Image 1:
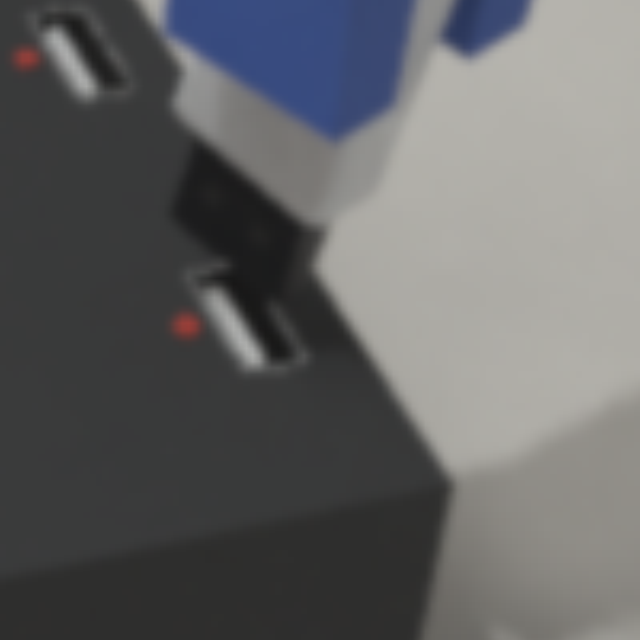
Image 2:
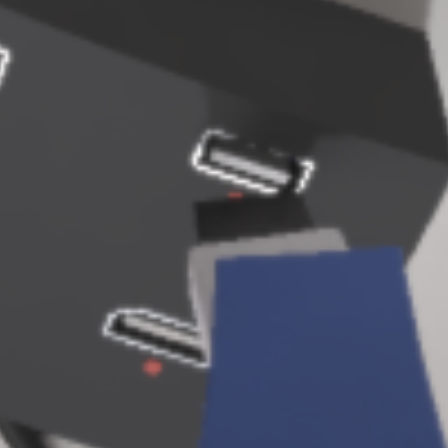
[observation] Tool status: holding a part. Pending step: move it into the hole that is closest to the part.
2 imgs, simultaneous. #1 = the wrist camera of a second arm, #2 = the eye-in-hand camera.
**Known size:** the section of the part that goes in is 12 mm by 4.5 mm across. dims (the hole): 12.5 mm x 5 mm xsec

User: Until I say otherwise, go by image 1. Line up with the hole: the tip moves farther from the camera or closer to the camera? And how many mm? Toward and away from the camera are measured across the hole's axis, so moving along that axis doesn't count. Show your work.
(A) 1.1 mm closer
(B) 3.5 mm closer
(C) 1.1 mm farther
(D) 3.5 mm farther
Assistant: Image 1: tip at [237, 251], hole at [245, 317]
Image 2: tip at [247, 210], hole at [252, 164]
Let g be the gap along the axis, d the offset away from image 1's camera, and s the offset to the right in image 1
s ≈ -1.5 mm
In image 1 it looks 5.2 mm out along the axis: 0.76 g + 0.65 d = 5.2
In image 2 it looks 5.5 mm out along the axis: 0.5 g - 0.65 d - 0.58 s = 5.5
Solving: g = 7.8 mm, d = -1.1 mm
=> C
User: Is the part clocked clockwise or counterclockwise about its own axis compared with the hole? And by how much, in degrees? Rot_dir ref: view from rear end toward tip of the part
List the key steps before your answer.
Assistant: Across its tip, its midline runs from [185, 206] to [291, 297]
Matched to the hole, that would run from [211, 197] to [265, 306]
So it's rolled about 25° counterclockwise
=> Counterclockwise, 25°
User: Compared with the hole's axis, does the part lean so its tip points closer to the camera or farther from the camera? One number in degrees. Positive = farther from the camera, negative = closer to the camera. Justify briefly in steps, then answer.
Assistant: If it were straight, the part would be seen about 50° from end-on
It's seen about 45° from end-on
Its rear end leans 50 - 45 = 5° closer to the camera, so its tip points farther from the camera
=> 5
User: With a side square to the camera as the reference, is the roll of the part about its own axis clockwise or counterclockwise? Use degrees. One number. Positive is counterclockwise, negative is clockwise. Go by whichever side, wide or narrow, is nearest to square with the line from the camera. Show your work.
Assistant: Across its tip, its midline runs from [185, 206] to [291, 297]
Square to the camera, that would run from [167, 226] to [307, 276]
So it's rolled about 28° clockwise
=> -28
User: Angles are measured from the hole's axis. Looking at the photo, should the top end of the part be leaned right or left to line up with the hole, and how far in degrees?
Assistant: Left, 8°
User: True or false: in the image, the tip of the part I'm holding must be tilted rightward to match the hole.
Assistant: True
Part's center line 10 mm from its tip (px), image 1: [268, 167]
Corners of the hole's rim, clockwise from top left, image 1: [189, 275], [243, 264], [304, 360], [248, 371]
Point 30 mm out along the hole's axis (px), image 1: [290, 26]
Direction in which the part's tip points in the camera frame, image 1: [-0.16, 0.67, 0.73]
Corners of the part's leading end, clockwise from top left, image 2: [192, 201], [299, 187], [301, 219], [196, 233]
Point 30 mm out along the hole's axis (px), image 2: [247, 306]
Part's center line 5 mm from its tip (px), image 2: [254, 233]
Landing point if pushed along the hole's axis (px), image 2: [249, 177]
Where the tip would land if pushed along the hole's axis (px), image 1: [226, 323]
